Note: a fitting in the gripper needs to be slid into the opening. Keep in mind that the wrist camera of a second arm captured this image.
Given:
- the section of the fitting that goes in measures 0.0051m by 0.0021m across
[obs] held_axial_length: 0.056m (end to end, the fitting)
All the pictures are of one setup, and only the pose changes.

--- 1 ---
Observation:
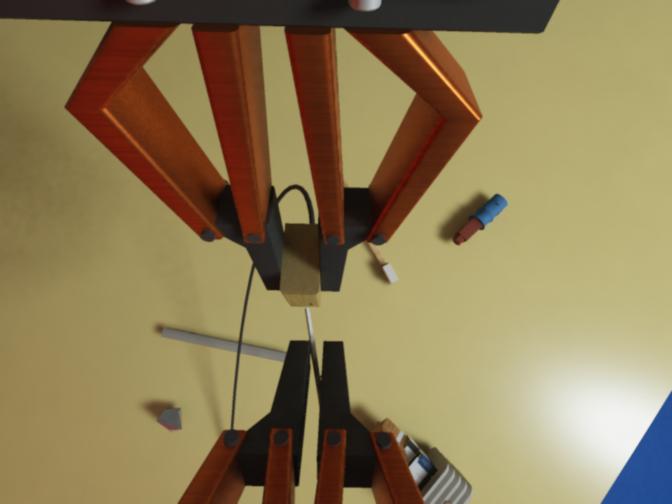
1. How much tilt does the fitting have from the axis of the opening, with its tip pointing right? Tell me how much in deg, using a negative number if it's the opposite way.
-11

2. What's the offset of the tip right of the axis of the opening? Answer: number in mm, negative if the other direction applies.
-1
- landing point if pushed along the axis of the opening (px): (307, 304)

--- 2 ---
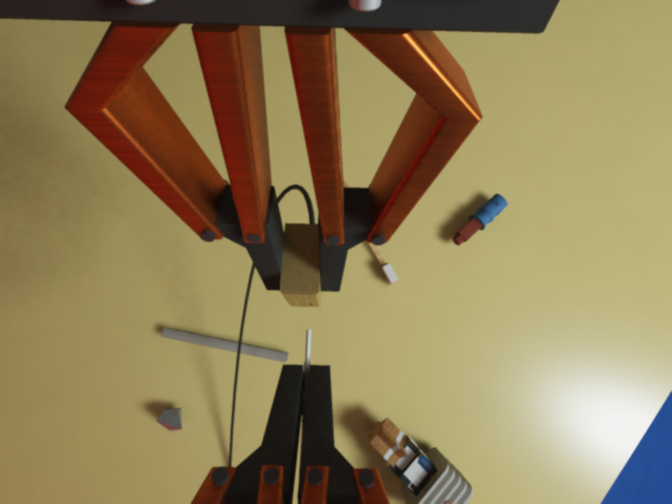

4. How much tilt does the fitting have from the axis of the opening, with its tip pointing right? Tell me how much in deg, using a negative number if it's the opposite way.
0

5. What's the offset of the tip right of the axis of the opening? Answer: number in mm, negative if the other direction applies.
0
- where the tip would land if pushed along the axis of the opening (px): (309, 304)

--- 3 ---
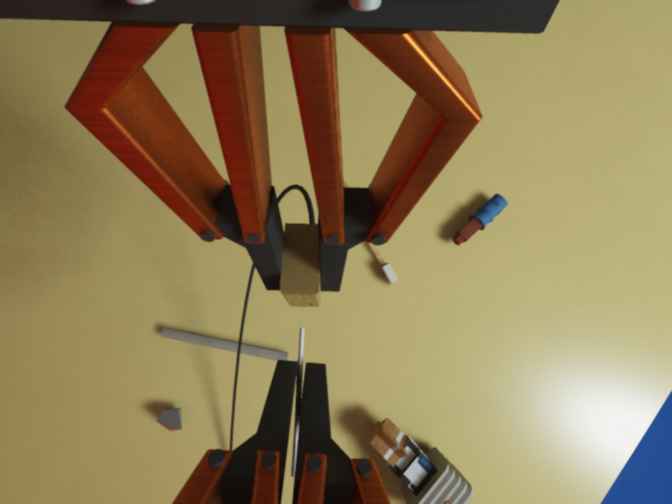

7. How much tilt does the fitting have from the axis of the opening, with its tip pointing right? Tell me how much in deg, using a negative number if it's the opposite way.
0

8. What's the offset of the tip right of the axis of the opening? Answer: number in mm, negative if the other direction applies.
-3
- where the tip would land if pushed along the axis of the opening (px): (303, 304)

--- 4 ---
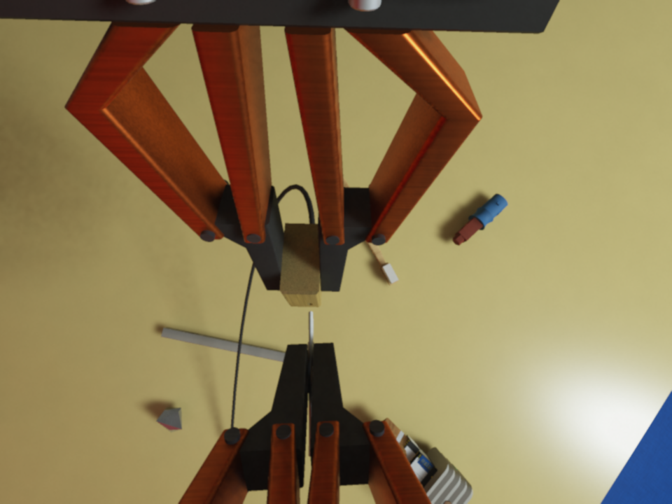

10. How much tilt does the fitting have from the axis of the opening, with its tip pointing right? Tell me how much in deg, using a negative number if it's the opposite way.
-3

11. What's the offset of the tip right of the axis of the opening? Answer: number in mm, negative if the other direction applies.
1
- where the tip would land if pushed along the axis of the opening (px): (311, 304)

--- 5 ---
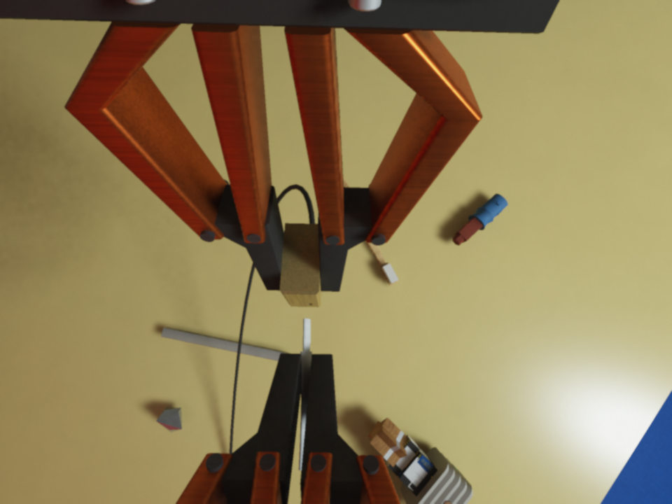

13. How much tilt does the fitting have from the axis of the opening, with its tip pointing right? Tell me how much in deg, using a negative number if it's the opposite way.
-2

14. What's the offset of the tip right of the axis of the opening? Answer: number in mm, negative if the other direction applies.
-1
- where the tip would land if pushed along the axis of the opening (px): (307, 302)

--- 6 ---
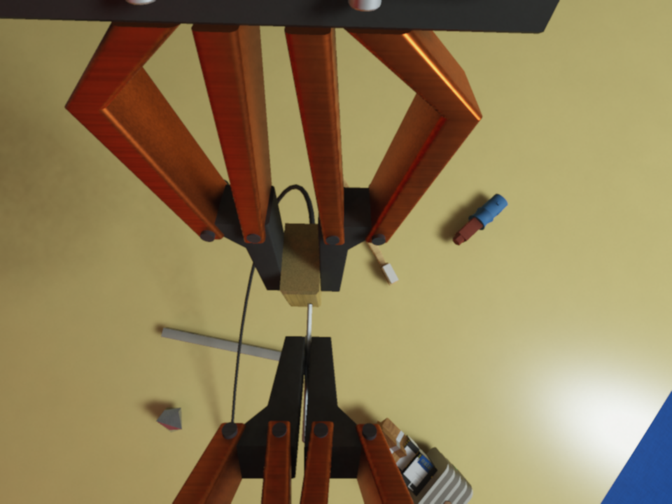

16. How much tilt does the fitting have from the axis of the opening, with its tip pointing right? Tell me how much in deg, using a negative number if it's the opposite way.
-1

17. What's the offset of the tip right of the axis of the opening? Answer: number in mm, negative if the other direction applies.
0
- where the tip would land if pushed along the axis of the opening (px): (309, 303)
